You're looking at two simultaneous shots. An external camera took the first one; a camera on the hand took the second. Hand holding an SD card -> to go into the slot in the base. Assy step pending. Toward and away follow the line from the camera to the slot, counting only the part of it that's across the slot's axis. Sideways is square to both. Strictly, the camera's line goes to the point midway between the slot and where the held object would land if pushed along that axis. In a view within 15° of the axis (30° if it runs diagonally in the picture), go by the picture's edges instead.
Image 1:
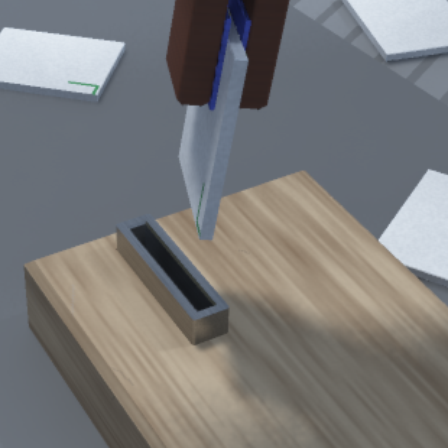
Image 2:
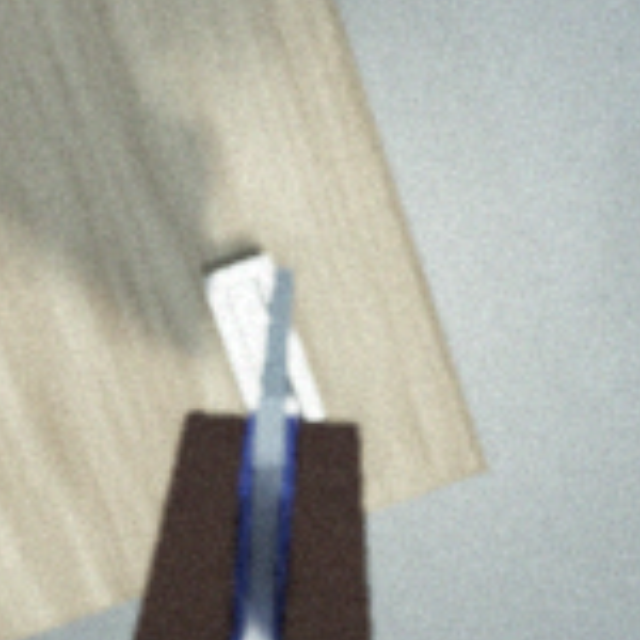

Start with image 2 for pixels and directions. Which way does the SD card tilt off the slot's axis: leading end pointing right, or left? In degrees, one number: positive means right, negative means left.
9

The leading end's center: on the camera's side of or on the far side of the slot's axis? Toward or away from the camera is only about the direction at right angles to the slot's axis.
camera's side

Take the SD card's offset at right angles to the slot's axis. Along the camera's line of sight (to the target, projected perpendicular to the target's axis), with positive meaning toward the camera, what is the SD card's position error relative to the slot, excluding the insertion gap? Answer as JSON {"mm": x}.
{"mm": 7.4}

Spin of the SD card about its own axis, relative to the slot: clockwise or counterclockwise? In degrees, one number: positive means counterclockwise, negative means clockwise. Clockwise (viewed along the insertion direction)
-21

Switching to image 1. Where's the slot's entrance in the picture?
(170, 264)

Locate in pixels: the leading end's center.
(194, 197)

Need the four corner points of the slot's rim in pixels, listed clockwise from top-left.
(130, 227), (144, 222), (213, 304), (198, 309)

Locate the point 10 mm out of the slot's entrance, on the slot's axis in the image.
(170, 219)

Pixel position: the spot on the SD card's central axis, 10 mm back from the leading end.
(204, 145)

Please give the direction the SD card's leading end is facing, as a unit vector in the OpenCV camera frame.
[-0.10, 0.83, 0.54]

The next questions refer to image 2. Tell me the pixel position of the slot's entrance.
(279, 391)

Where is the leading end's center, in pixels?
(276, 390)

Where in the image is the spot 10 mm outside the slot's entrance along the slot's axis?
(291, 423)

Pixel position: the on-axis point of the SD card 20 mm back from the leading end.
(268, 483)

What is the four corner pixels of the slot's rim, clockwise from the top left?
(228, 289), (255, 280), (328, 490), (302, 500)

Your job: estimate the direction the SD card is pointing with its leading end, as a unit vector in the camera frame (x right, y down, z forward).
[0.07, -0.21, 0.97]

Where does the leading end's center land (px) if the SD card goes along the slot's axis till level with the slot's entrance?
(253, 330)

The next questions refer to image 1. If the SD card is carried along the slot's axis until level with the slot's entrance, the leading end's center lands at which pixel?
(193, 288)

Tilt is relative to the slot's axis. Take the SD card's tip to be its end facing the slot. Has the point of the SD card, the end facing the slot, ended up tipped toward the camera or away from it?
Toward the camera

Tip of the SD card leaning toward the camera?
Yes
